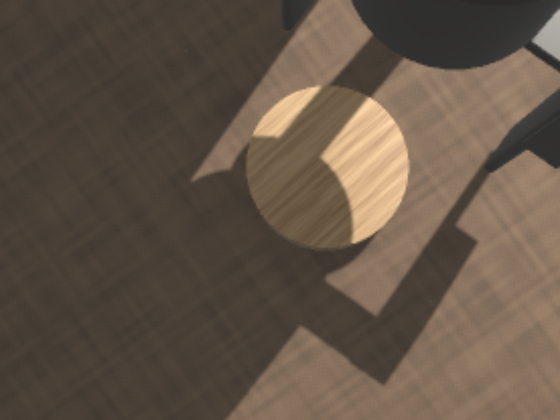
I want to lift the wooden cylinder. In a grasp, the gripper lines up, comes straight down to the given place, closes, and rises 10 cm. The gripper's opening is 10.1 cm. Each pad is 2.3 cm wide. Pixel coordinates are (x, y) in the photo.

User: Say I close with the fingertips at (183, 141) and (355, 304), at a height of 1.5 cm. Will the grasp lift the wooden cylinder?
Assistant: No
